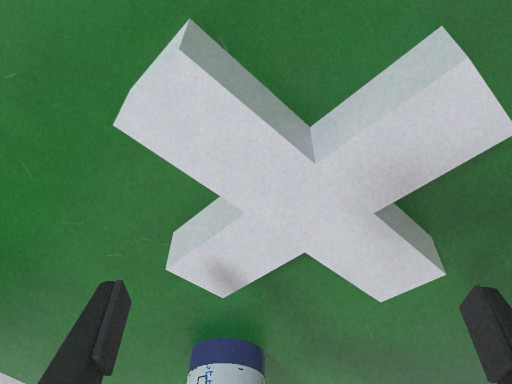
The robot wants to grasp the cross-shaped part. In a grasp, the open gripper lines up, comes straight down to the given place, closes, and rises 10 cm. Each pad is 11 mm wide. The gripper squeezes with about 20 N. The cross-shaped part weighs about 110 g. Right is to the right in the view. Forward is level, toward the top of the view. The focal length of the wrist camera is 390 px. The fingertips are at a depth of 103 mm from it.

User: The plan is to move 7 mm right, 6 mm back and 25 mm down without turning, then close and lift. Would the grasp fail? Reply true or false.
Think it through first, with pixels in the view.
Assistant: Open fingertips: [174, 231] and [452, 235]
Their height above the table: 24 mm
Way in: clear.
Between the pads: nothing. They close 6 mm short of it.
Answer: true
